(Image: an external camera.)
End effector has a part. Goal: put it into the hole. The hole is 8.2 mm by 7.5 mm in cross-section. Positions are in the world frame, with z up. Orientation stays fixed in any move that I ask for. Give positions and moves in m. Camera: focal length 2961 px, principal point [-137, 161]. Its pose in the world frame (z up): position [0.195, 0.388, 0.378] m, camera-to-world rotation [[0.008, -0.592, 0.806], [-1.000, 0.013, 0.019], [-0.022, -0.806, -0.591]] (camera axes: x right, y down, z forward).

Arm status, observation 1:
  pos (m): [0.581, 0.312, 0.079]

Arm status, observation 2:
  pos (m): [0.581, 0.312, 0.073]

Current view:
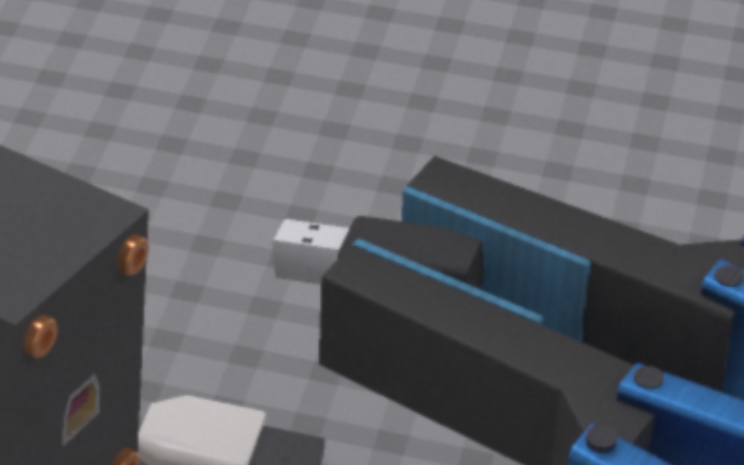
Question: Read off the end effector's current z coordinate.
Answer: 0.073

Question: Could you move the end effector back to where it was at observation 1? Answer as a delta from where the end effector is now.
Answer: [0.000, 0.000, 0.006]

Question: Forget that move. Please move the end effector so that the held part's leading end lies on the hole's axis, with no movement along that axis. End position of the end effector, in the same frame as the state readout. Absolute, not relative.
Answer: [0.547, 0.339, 0.063]
